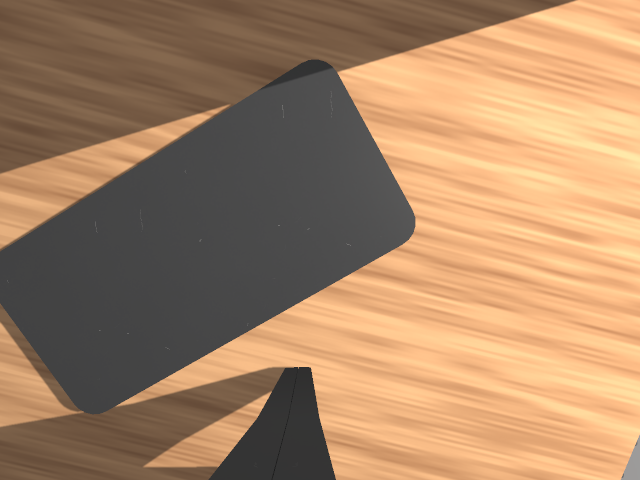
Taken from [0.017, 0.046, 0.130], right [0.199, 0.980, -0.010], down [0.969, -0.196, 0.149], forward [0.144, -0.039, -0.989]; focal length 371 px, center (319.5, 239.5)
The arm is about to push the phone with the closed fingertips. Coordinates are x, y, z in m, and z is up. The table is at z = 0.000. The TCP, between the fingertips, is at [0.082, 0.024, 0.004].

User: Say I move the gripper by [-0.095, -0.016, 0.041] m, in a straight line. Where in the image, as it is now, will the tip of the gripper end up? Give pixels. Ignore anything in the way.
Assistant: [126, 78]

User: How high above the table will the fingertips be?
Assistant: 0.045 m

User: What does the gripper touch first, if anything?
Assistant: Nothing
